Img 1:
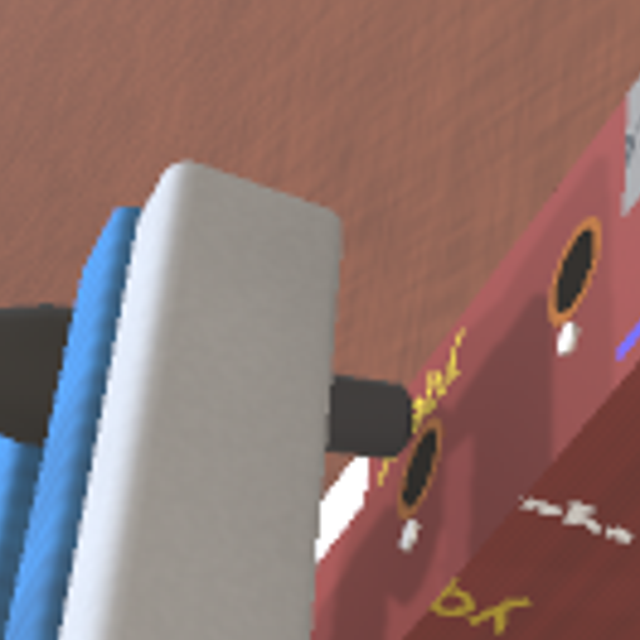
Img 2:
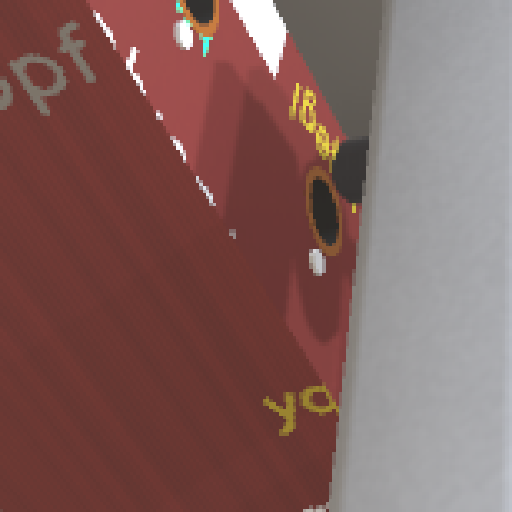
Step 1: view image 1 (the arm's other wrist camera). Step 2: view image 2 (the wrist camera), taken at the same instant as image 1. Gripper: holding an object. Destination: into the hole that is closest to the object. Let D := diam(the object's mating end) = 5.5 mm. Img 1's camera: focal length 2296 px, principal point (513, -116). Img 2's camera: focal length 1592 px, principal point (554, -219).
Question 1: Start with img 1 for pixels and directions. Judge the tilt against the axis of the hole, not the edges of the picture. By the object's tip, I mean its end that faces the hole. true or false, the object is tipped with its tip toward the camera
false
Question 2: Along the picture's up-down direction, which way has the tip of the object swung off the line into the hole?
Upward
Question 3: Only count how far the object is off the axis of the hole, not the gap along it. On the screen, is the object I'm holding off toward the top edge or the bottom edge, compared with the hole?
top
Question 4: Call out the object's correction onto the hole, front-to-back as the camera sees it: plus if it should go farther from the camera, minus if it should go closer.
-2.6 mm
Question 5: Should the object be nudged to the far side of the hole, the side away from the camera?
No
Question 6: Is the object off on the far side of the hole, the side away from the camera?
Yes
